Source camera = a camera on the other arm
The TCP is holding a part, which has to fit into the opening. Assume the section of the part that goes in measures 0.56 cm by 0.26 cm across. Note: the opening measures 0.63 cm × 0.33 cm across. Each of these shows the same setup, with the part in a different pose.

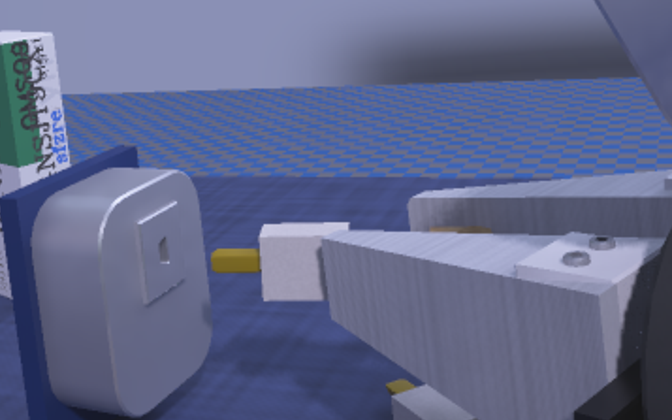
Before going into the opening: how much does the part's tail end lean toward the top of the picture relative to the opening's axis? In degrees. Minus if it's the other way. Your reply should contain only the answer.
5.7
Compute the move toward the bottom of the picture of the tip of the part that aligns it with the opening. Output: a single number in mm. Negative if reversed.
-1.6
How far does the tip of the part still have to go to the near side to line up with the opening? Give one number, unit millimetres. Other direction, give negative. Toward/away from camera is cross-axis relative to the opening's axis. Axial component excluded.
-3.0
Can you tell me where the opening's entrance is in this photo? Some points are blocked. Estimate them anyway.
(164, 251)
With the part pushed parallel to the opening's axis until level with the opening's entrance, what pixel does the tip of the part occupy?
(155, 257)

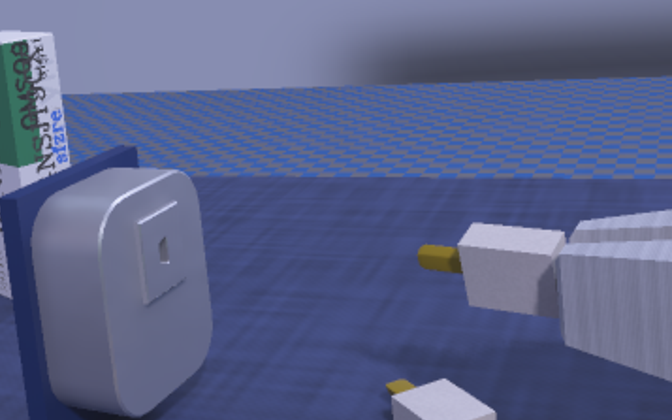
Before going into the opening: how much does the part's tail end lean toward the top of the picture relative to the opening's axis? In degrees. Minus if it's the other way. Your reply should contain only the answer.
-2.3
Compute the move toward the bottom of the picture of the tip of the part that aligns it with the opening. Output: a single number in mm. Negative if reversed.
3.1
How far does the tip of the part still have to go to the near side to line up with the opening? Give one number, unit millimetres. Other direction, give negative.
9.2
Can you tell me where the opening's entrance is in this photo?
(164, 251)
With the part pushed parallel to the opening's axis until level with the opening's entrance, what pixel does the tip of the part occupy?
(186, 239)

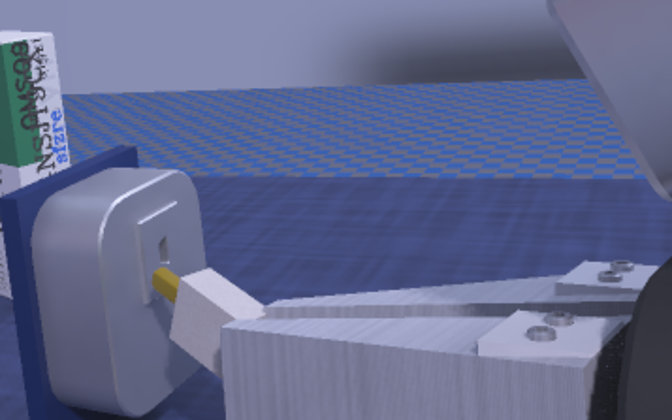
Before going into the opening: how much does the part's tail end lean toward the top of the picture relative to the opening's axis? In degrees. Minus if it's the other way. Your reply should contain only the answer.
-23.3
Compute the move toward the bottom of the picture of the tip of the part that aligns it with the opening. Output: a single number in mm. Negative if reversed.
-5.7
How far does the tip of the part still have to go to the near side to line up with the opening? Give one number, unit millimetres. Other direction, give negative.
-10.3
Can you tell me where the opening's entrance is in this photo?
(164, 251)
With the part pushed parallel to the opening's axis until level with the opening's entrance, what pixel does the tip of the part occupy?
(135, 275)

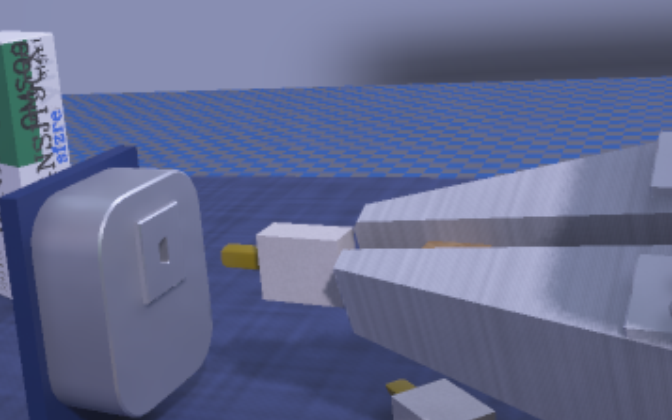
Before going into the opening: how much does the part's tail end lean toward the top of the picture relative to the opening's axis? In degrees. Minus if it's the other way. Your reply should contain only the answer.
0.1
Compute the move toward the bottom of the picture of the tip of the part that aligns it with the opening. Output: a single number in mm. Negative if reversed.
-0.1
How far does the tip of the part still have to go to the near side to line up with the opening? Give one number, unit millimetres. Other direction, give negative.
0.1
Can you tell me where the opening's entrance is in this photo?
(164, 251)
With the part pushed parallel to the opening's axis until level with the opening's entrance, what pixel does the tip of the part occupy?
(164, 251)

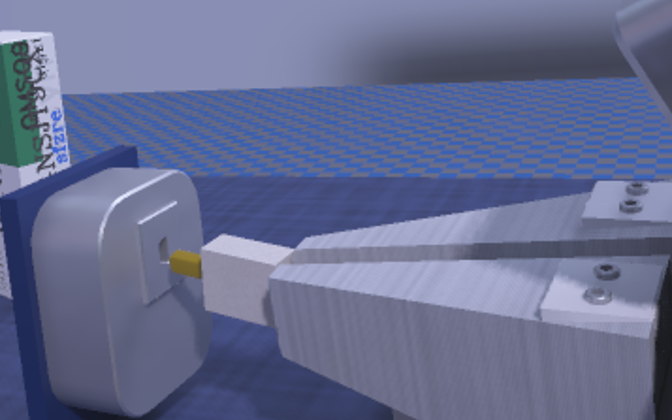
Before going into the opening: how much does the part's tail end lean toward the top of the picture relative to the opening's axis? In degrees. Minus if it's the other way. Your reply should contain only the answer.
-6.4
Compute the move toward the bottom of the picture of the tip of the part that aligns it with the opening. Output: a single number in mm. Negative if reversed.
-2.2
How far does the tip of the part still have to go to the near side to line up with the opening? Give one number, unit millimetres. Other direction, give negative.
-2.6
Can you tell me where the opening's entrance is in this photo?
(164, 251)
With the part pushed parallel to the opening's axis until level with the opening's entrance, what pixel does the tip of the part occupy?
(156, 260)

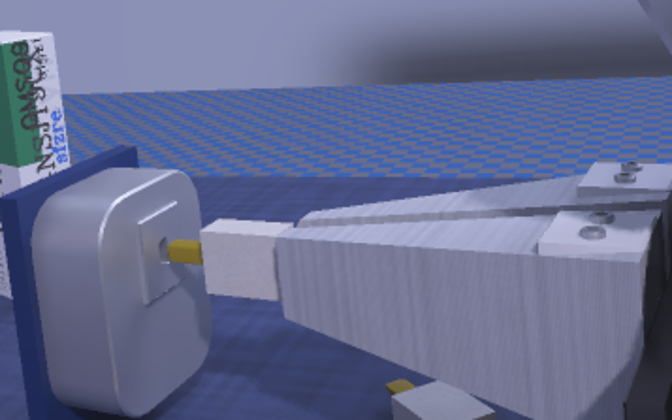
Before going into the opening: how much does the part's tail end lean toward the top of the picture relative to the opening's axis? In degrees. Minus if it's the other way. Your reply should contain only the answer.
0.0
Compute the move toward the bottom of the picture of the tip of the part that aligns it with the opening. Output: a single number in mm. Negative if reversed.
0.0
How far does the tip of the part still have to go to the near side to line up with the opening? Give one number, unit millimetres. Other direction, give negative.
0.0
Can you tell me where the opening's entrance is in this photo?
(164, 251)
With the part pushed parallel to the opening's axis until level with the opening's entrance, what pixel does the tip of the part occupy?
(164, 251)

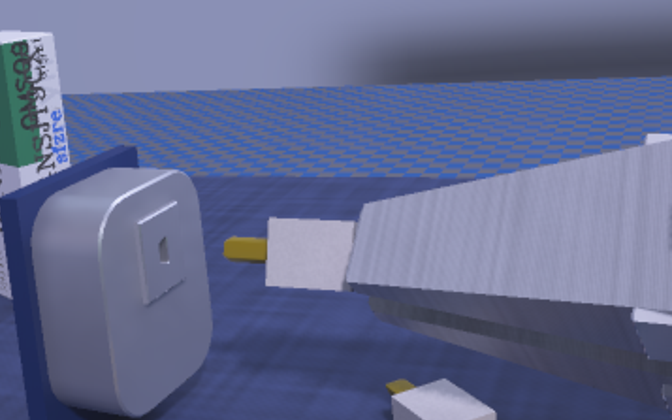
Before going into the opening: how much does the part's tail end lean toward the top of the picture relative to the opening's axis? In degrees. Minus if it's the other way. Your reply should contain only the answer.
1.3
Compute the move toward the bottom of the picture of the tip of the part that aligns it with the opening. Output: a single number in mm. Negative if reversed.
1.7
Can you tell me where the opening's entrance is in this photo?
(164, 251)
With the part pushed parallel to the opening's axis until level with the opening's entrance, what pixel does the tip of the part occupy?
(164, 244)

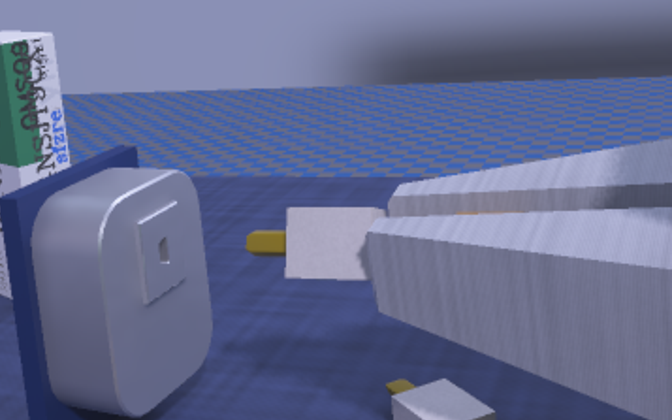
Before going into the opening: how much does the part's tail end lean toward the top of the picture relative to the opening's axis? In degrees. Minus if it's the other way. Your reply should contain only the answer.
3.3
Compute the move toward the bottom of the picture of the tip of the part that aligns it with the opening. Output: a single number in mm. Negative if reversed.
3.3
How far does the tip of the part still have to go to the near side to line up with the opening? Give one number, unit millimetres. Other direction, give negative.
-3.3
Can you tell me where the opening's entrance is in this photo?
(164, 251)
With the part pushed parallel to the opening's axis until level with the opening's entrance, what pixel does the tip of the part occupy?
(157, 236)
